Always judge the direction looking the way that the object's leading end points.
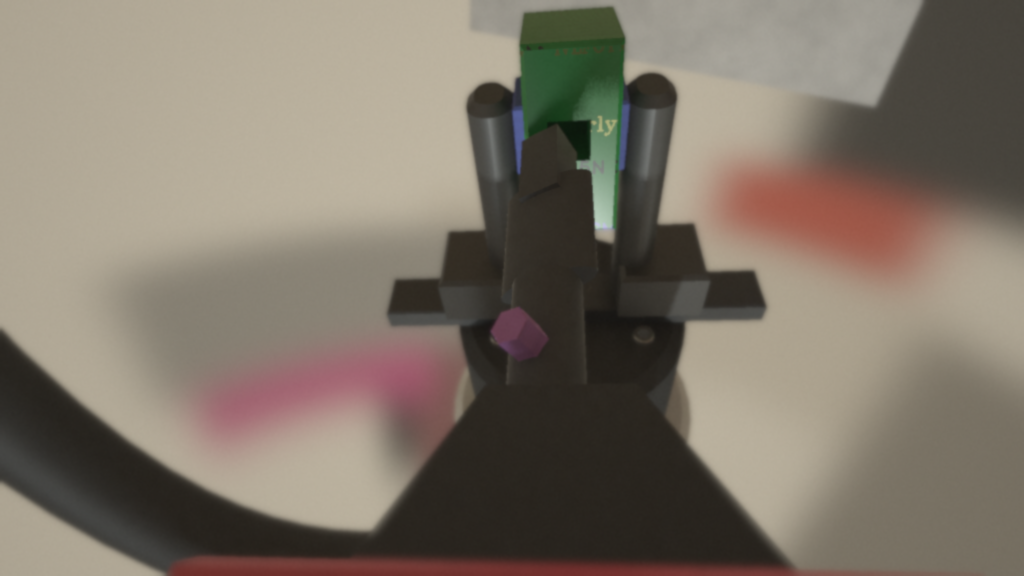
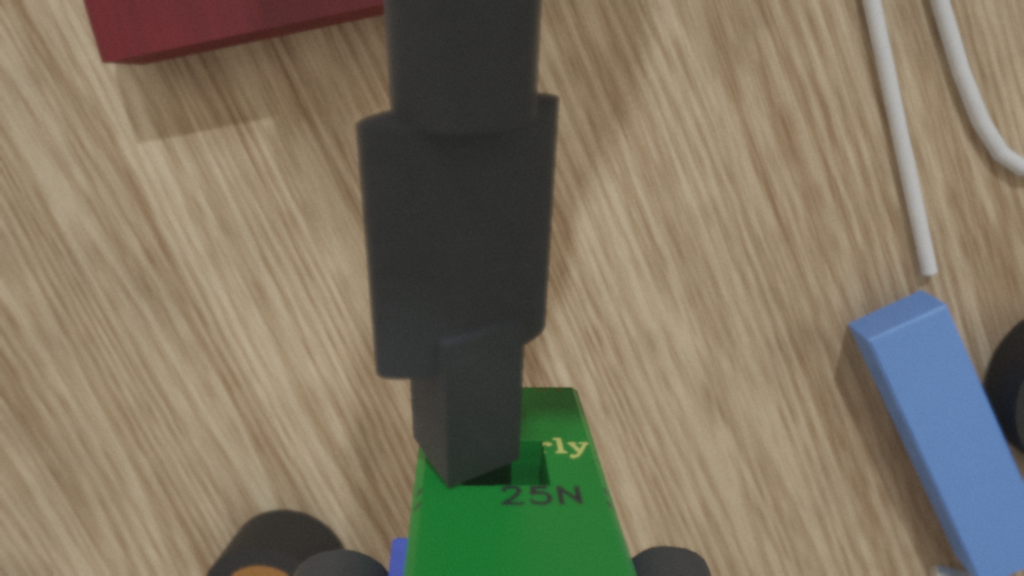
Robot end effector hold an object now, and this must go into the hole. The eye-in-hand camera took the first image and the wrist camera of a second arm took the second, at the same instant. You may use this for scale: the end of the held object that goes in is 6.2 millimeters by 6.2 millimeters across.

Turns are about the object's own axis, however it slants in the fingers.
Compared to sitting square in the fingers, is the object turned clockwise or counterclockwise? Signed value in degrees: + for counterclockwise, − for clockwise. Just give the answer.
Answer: 28
